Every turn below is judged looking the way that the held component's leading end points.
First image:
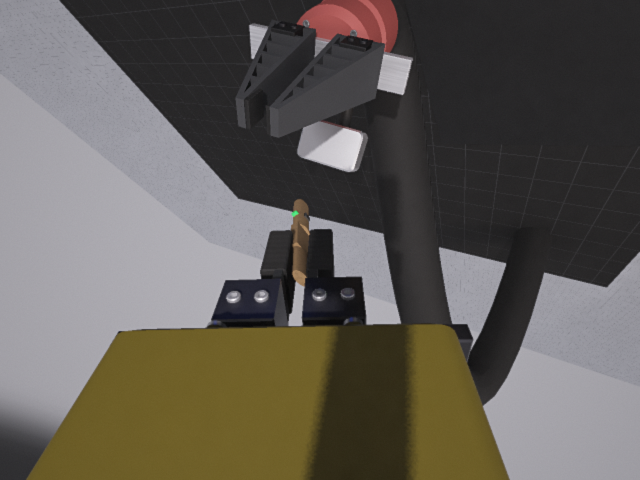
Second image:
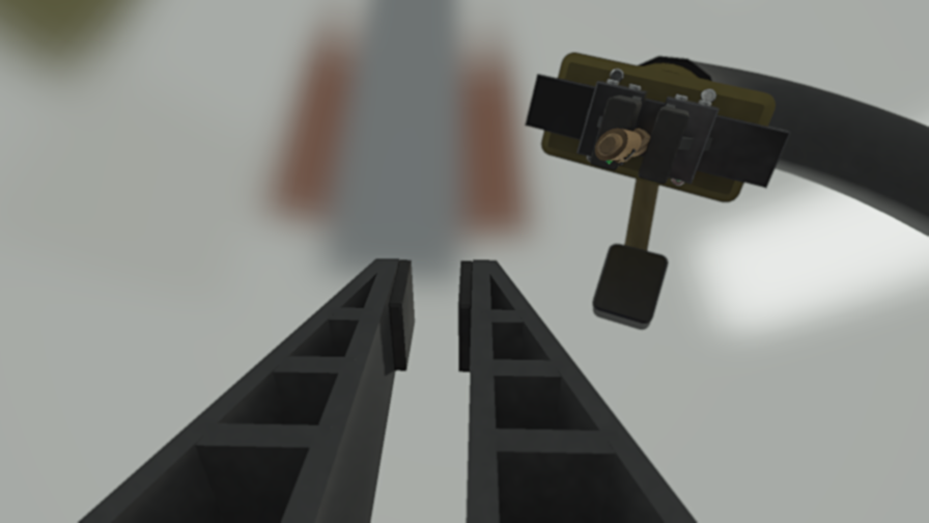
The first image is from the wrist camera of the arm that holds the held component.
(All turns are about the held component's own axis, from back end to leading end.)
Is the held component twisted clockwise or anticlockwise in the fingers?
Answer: Anticlockwise
